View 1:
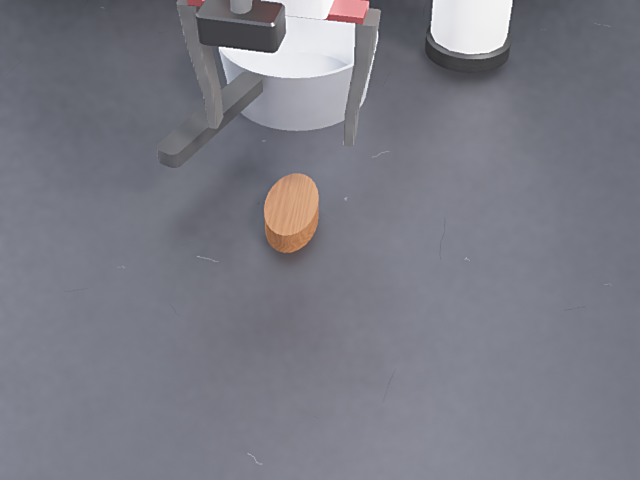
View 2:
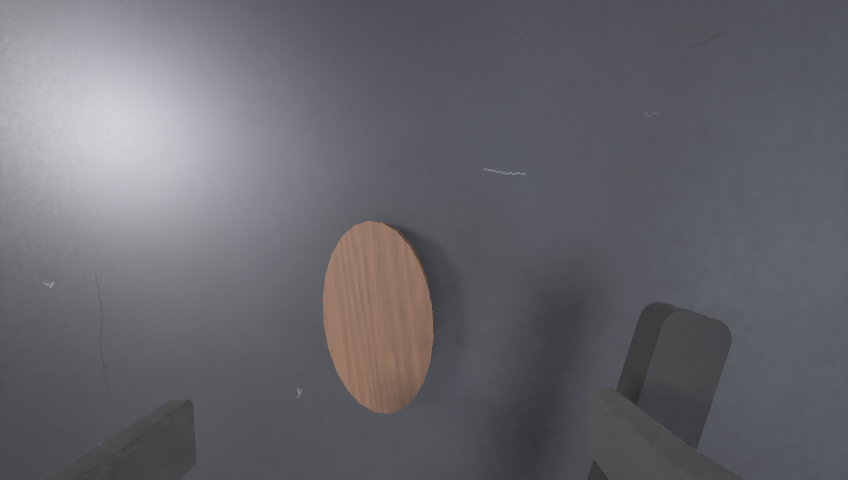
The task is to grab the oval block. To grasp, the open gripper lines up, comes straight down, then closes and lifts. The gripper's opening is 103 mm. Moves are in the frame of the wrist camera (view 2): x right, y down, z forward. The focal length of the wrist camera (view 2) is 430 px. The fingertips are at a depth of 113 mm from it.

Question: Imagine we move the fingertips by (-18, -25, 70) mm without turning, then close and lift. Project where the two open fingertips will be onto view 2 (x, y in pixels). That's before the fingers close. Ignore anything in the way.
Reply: (239, 299) and (481, 292)

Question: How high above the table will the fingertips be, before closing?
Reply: 11 mm

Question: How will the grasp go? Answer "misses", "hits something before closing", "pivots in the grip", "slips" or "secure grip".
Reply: secure grip

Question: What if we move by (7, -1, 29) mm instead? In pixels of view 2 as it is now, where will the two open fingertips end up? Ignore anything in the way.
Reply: (264, 391) and (577, 382)

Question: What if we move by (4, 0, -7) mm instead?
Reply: (197, 445) and (617, 434)

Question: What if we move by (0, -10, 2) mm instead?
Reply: (197, 391) and (586, 380)

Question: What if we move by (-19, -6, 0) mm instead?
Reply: (121, 408) and (514, 397)

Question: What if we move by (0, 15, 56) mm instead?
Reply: (271, 407) and (533, 399)

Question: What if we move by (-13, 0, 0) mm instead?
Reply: (144, 434) and (537, 423)
